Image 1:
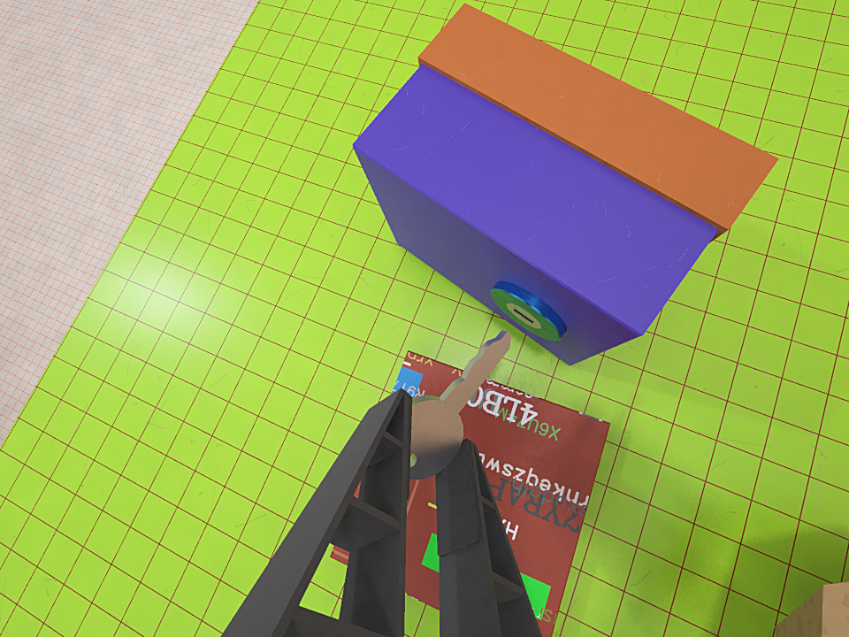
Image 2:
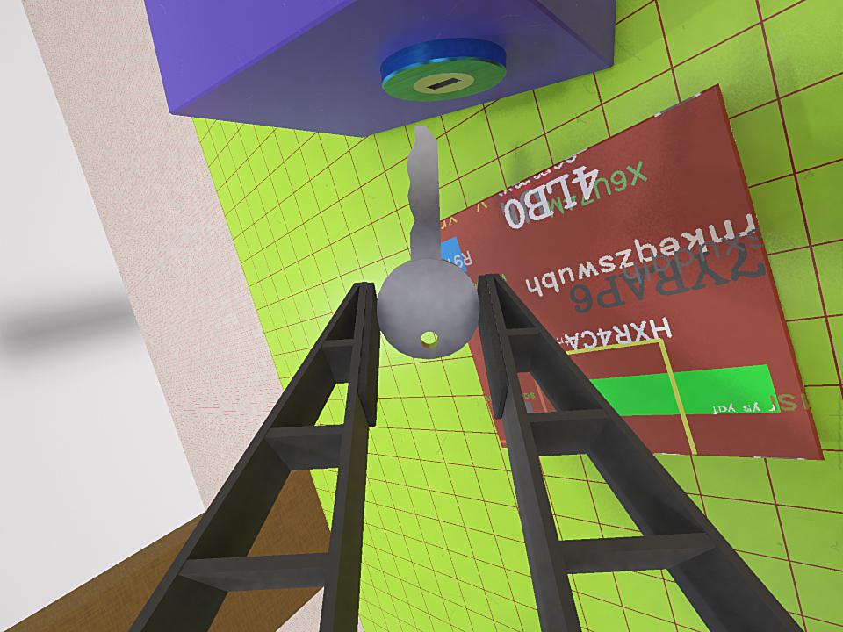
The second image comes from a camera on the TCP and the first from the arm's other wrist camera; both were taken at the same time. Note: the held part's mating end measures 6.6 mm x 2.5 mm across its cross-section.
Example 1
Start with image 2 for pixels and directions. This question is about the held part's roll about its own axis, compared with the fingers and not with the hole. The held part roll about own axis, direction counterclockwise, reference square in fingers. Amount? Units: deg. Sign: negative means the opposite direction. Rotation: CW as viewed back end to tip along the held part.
0

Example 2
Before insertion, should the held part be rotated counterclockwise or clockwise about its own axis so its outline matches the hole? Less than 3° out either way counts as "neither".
counterclockwise

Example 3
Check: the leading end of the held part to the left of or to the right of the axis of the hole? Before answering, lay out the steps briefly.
Tip at [420, 126], hole at [443, 83]
Gap along the axis ≈ 9.0 mm
Pushed straight in, it lands at [416, 76]
Its miss has a component of 26.7 px left
Scale that way ≈ 4.99 px/mm
Offset = 26.7 / 4.99 = 5.4 mm
So: left

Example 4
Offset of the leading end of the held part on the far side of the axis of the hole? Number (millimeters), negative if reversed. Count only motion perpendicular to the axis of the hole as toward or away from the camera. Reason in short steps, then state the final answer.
Image 2: tip at [420, 126], hole at [443, 83]
Image 1: tip at [506, 332], hole at [523, 315]
Let g be the gap along the axis, d the offset away from image 2's camera, and s the offset to the right in image 2
s ≈ -5.3 mm
In image 2 it looks 6.9 mm out along the axis: 0.96 g + 0.27 d + 0.01 s = 6.9
In image 1 it looks -0.9 mm across the axis (right is positive): -0.57 d + 0.82 s = -0.9
Solving: g = 8.9 mm, d = -6.0 mm
So: -6.0

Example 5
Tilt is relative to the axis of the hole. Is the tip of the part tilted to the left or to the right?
The tip is tilted to the right.

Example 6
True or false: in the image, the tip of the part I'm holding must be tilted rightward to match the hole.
False
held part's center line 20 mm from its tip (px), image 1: [463, 387]
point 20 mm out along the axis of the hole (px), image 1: [484, 367]
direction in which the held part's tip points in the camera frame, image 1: [0.64, -0.76, 0.12]
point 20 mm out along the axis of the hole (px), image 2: [449, 184]
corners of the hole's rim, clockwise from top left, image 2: [425, 86], [453, 77], [461, 80], [434, 89]
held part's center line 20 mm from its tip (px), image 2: [424, 229]
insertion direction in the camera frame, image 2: [-0.08, -0.96, -0.26]
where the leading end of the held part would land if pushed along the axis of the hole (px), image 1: [525, 308]
